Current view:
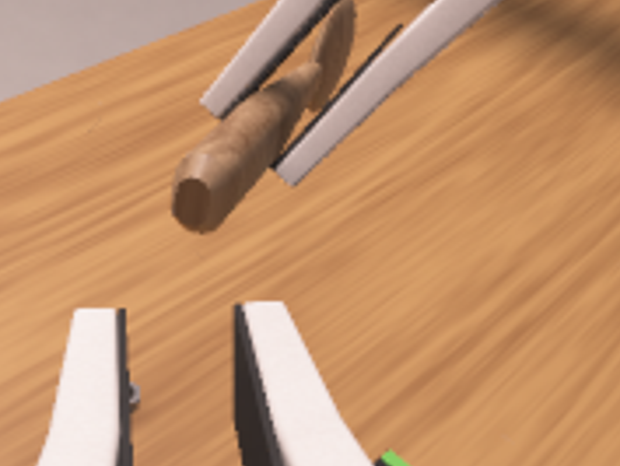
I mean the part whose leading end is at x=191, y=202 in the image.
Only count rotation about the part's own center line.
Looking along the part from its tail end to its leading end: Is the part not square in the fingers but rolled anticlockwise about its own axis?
no
